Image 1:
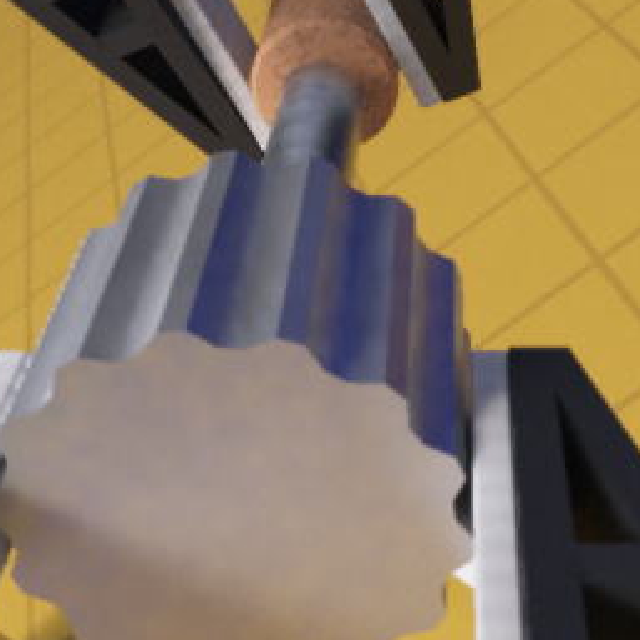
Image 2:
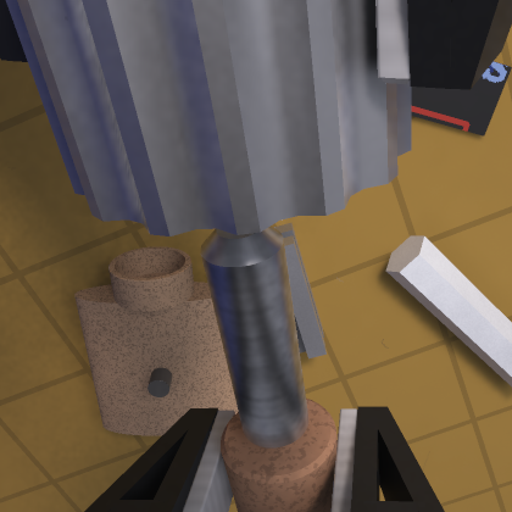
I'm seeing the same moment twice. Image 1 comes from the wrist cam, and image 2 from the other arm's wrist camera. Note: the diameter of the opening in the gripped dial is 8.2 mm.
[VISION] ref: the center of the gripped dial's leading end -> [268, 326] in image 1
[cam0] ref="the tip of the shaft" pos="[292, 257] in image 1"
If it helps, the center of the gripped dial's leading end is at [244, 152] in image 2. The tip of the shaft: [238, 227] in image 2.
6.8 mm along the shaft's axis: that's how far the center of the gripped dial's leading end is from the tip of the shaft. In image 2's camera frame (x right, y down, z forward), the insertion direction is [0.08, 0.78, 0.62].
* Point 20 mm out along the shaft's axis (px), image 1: [258, 439]
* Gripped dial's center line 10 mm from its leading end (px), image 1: [250, 420]
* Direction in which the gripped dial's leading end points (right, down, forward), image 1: [0.06, -0.50, 0.87]
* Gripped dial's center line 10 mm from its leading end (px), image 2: [223, 27]
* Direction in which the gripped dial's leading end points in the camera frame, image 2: [0.08, 0.78, 0.62]
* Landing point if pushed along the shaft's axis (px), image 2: [256, 222]
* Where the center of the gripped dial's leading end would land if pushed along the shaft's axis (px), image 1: [279, 271]
